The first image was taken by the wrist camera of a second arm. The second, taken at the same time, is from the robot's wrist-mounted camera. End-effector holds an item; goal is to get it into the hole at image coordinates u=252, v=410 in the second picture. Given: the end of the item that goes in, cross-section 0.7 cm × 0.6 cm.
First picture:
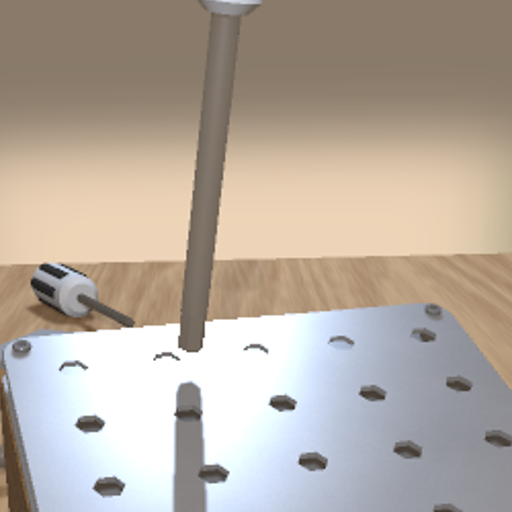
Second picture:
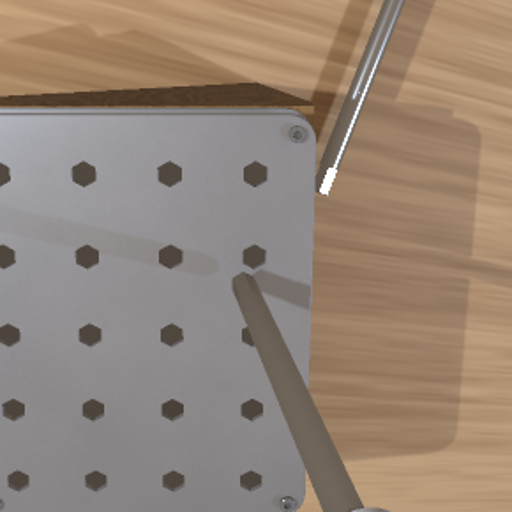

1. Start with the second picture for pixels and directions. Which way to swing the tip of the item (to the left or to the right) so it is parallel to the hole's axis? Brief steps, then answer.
Tip at [242, 281]
50 mm back along its center line: [294, 399]
If it were straight, that would be at [252, 381]
The difference has a component of 40.2 px to the right
At about 4.67 px/mm, that's 40.2 / 4.67 = 8.6 mm
Its tail end leans asin(8.6 / 50) = 10° that way, so its tip points to the left
Answer: right
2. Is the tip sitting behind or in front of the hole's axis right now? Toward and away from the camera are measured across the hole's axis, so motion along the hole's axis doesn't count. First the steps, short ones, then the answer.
The second picture: tip at [242, 281], hole at [252, 410]
The first picture: tip at [190, 348], hole at [341, 342]
Let g be the gap along the axis, d the offset away from the second picture's camera, and s the offset to the right in the second picture
s ≈ 0.8 mm
In the second picture it looks -33.6 mm out along the axis: 0.56 g + 0.83 d = -33.6
In the first picture it looks -7.0 mm out along the axis: 0.84 g + 0.27 d + 0.46 s = -7.0
Solving: g = 5.4 mm, d = -44.1 mm
Answer: in front
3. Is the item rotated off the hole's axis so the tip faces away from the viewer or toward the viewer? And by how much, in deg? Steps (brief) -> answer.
Tip at [242, 281]
50 mm back along its center line: [294, 399]
If it were straight, that would be at [252, 381]
The difference has a component of 24.0 px away from the viewer
At about 4.19 px/mm, that's 24.0 / 4.19 = 5.7 mm
Its tail end leans asin(5.7 / 50) = 7° that way, so its tip points toward the viewer
Answer: toward, 7 degrees
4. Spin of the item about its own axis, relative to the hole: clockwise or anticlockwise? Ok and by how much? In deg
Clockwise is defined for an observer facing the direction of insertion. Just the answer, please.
0 degrees
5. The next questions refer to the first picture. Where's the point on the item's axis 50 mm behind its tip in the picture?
[210, 158]
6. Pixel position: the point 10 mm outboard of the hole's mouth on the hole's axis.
[346, 312]
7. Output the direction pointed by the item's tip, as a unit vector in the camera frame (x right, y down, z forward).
[-0.12, 0.90, 0.41]
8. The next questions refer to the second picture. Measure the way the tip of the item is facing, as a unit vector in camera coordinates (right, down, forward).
[-0.18, -0.30, 0.94]
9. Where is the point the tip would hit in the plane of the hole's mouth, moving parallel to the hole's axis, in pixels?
[241, 273]
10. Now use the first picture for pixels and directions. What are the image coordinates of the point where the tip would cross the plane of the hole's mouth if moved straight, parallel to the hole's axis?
[189, 365]
